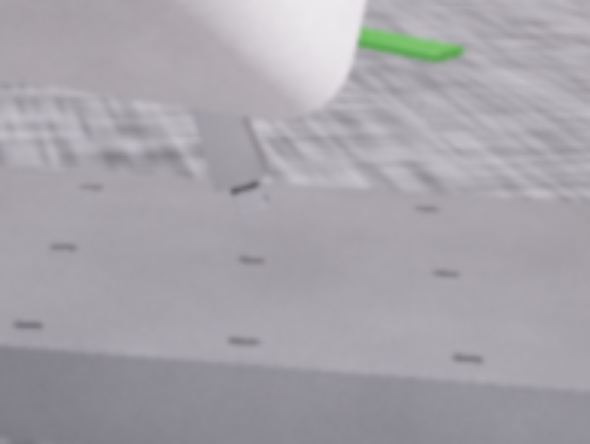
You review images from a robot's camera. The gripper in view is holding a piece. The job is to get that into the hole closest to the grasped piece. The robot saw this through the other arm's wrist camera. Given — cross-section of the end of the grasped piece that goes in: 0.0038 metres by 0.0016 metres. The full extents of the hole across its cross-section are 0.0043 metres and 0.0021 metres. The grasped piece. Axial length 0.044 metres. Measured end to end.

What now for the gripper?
Swing the piece's upper end 22° to the right, pivoting on its tip. Shift the piece 4.5 mm away from the viewer. Then guide it straight in.
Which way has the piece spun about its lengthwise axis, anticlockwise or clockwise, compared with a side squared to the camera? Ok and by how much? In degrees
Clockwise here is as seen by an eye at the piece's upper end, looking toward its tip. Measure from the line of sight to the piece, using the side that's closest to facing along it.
Can't tell exactly from this view: probably between 16° clockwise and 33° anticlockwise. A closer look or another angle would help.
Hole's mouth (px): [244, 341]
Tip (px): [252, 209]
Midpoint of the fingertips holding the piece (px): [181, 2]
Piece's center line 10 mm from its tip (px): [228, 139]
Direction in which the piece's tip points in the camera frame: [0.35, 0.88, 0.33]
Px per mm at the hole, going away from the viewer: 3.1
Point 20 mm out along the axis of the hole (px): [252, 206]
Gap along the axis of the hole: 21.3 mm
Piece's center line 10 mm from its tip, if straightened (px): [257, 135]
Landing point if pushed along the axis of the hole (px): [243, 356]
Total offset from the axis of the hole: 4.5 mm
